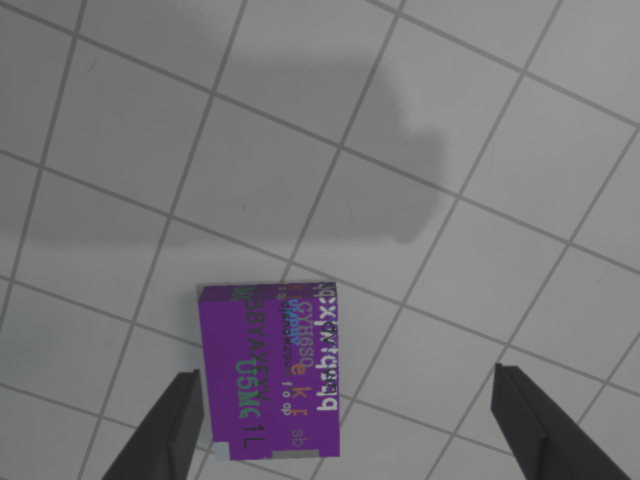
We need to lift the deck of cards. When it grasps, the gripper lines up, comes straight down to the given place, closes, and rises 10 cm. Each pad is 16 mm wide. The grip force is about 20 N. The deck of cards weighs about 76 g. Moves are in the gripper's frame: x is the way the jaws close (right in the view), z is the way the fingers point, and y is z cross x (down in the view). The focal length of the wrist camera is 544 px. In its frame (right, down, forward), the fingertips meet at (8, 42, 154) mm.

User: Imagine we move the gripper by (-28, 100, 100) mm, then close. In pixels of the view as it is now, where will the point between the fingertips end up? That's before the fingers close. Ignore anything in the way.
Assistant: (278, 440)

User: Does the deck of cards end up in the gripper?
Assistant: Yes.

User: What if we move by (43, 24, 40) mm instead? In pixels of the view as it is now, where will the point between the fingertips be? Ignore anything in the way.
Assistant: (456, 378)

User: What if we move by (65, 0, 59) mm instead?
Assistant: (505, 295)
